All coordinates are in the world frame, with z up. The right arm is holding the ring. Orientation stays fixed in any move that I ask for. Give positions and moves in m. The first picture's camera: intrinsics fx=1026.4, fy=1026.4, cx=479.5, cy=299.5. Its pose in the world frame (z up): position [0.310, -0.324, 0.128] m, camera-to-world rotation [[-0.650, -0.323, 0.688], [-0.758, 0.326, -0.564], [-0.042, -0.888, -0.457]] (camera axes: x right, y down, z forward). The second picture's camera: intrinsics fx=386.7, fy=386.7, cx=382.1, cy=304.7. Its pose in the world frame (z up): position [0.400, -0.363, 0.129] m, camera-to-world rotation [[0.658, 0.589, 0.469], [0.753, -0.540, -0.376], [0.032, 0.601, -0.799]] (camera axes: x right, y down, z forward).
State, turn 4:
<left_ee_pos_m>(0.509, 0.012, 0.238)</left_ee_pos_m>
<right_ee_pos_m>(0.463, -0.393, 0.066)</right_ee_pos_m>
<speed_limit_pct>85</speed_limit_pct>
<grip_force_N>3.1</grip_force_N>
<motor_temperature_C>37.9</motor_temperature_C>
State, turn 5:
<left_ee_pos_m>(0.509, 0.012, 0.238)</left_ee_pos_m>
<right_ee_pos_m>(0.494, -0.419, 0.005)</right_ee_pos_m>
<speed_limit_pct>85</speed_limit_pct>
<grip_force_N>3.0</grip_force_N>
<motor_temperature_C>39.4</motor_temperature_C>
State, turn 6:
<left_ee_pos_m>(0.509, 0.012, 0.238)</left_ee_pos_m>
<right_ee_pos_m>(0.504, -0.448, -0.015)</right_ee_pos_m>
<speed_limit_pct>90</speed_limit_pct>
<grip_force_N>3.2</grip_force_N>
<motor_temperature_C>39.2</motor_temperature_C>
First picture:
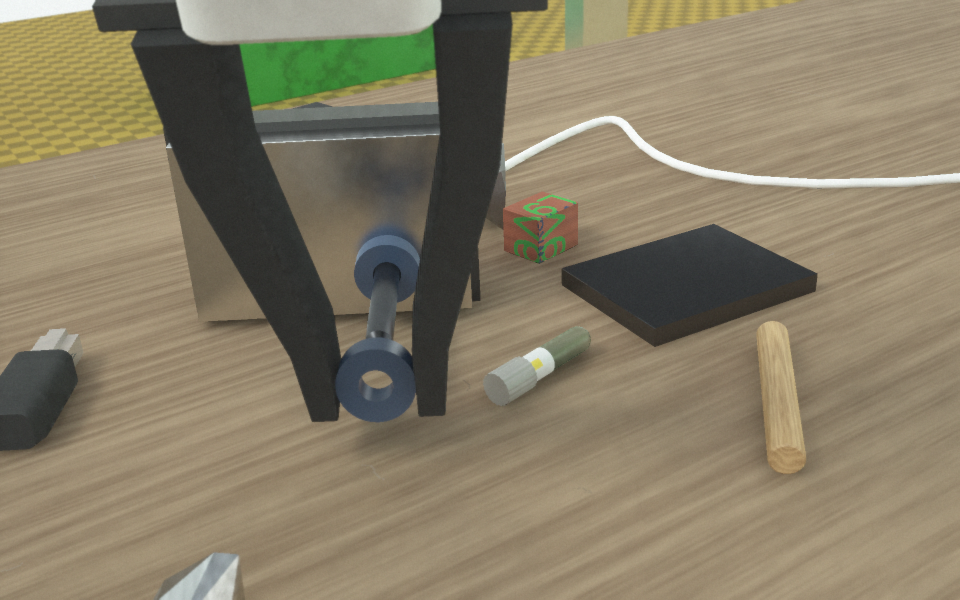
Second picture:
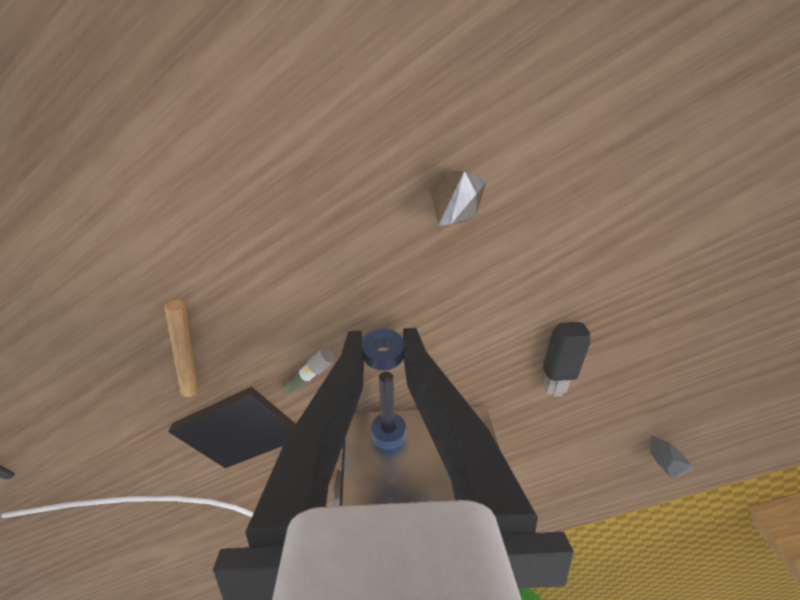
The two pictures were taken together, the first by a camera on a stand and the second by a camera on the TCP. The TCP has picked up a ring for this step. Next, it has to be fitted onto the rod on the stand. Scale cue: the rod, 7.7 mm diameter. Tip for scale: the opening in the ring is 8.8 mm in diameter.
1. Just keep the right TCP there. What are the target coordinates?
(0.504, -0.448, -0.015)

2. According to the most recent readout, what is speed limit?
90%
